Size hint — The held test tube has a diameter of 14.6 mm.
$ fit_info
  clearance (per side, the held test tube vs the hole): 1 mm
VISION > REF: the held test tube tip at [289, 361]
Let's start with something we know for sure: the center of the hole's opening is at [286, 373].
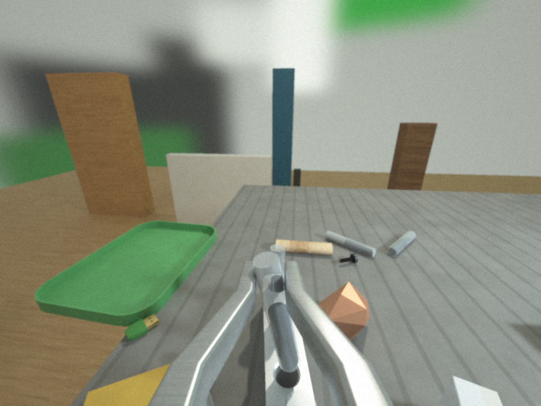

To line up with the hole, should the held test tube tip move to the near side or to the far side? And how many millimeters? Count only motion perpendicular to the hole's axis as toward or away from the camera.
0.3 mm to the near side
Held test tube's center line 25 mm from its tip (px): [283, 336]
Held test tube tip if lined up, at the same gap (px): [287, 361]
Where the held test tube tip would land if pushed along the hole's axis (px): [289, 373]
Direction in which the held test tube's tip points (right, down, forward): [0.19, 0.91, 0.36]
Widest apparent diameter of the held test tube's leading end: 20 px
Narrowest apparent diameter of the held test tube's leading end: 19 px

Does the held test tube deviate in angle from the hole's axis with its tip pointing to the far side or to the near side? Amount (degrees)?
2° to the far side

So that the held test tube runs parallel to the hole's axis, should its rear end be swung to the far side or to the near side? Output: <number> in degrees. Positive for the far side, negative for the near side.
2
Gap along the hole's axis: 11.8 mm

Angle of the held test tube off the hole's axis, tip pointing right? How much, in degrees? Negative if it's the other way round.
11
